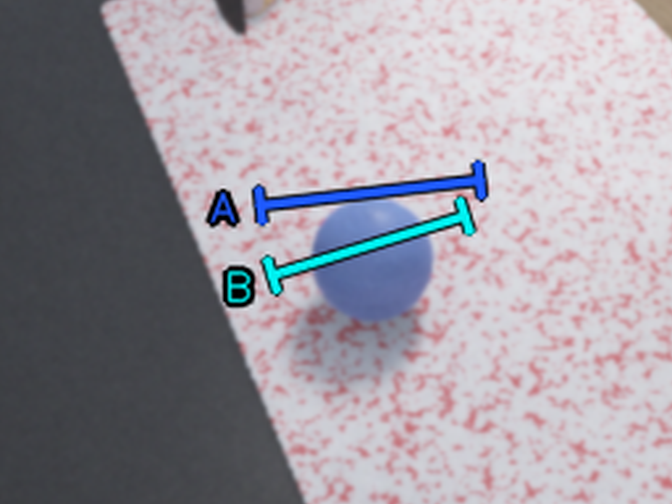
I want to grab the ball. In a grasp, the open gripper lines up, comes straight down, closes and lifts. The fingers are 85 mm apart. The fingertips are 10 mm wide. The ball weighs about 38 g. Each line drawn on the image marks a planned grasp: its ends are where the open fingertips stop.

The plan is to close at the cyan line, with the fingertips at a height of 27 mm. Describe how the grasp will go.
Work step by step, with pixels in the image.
Open fingertips: (272, 275) and (464, 216)
Way in: clear.
The fingers overlap it by 22 mm from their tips.
Width at the pads: 48 mm
Once gripped, the pads press on it about 10° from head-on.
Weight: about 38 g
Center of mass: (372, 259), 5 mm horizontally from the middle of where it's gripped
The pads can hold that.
Answer: It's held firmly, and lifts cleanly.
